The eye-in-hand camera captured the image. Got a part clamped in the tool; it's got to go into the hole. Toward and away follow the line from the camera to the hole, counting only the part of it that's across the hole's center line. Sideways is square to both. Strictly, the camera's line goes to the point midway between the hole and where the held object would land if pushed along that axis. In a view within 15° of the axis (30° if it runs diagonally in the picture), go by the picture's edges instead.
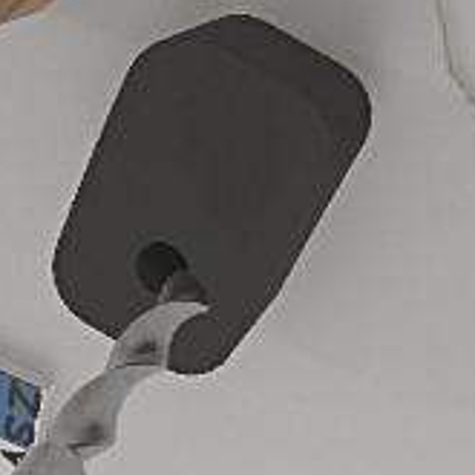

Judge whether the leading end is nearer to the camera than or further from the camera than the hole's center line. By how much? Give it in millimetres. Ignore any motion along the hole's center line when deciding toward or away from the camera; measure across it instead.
nearer, 10 mm

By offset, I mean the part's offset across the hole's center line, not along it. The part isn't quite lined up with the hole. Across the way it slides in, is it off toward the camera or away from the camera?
toward

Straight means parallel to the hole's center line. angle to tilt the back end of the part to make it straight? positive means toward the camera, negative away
-3°

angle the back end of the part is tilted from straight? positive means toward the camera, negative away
+3°
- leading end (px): (192, 289)
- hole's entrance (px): (162, 269)
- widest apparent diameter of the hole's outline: 58 px
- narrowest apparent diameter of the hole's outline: 50 px
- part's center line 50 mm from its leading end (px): (81, 435)
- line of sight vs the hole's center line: 33°
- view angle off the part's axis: 29°
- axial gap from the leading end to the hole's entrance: 13 mm
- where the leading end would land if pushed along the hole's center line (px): (218, 263)
